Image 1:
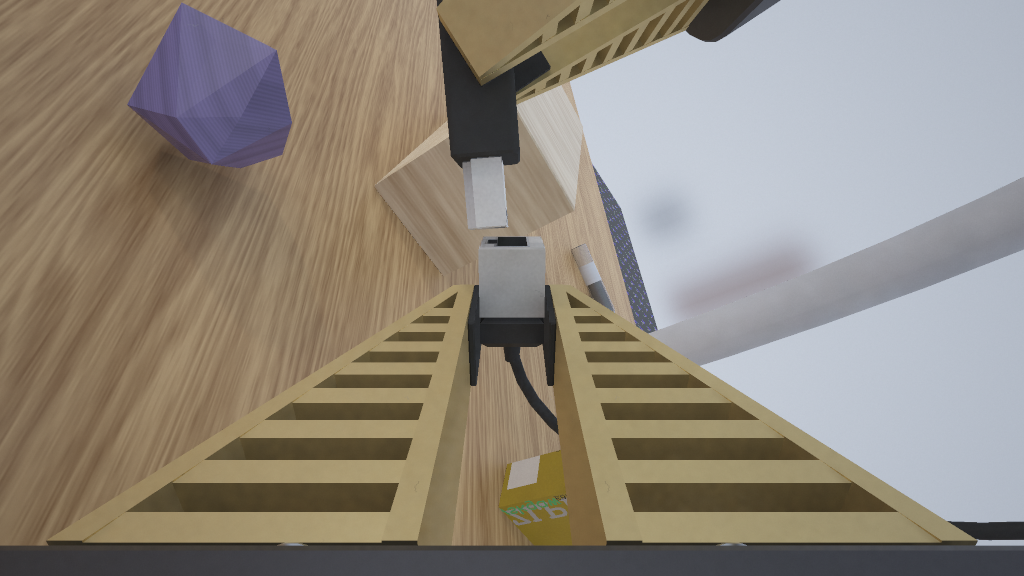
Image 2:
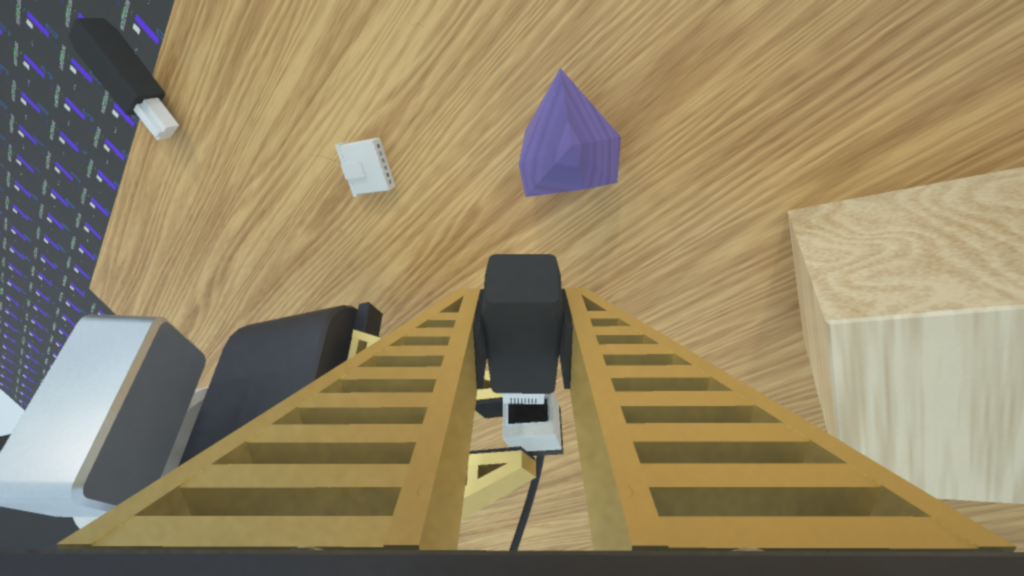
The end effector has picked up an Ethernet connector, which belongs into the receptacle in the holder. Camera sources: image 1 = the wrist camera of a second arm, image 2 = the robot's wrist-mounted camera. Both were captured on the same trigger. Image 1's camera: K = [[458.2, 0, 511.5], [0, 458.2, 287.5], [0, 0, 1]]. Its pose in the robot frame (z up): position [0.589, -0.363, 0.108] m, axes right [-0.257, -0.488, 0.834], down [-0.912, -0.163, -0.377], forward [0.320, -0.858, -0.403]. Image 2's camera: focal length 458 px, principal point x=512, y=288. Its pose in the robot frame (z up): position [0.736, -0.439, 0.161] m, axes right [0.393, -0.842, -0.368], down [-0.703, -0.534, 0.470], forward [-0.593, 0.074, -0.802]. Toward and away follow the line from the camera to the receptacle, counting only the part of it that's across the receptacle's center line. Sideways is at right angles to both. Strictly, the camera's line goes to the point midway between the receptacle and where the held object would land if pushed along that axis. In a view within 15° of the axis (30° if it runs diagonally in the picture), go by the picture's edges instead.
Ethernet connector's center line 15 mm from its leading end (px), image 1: x=487, y=161
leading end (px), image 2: x=523, y=393
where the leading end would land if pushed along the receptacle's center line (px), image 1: x=493, y=242
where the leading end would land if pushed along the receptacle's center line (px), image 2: x=525, y=397
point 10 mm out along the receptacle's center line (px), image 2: x=521, y=399
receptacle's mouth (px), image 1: x=512, y=241
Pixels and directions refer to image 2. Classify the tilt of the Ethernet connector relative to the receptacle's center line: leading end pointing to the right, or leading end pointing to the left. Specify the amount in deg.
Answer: left, 11 degrees
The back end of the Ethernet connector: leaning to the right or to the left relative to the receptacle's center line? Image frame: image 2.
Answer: right
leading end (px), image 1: x=493, y=228
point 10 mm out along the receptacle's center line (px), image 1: x=512, y=197
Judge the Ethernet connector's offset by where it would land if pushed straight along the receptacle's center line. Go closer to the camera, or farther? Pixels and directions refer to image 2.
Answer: Closer.
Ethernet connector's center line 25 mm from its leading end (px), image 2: x=523, y=349
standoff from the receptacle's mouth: 3.2 mm
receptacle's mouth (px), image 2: x=527, y=411
